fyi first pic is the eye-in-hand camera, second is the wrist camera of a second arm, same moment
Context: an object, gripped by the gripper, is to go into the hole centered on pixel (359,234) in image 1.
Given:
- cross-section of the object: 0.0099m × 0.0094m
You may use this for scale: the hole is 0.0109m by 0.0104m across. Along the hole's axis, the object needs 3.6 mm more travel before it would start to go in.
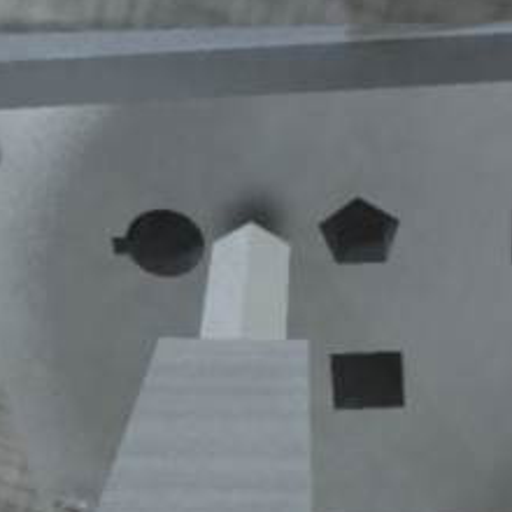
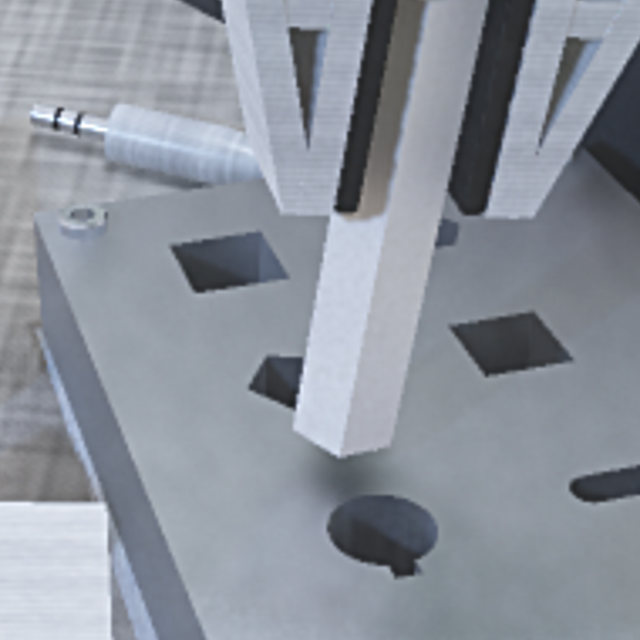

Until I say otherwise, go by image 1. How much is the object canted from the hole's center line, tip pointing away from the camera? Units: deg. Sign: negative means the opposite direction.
-8
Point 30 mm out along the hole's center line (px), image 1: [365, 379]
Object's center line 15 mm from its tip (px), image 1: [244, 334]
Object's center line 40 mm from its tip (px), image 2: [416, 54]
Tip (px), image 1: [251, 253]
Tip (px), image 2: [342, 428]

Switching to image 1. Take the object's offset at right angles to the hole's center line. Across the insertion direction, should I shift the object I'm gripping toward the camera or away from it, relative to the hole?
I should shift it toward the camera.
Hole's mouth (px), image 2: [296, 380]
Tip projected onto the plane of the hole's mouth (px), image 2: [340, 456]

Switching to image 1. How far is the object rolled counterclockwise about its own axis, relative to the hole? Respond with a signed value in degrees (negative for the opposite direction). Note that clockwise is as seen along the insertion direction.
-5

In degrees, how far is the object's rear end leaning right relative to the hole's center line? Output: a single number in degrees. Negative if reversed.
2
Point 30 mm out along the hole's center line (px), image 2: [304, 131]
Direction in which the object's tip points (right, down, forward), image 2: [-0.09, 0.82, 0.56]
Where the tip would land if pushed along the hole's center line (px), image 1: [253, 239]
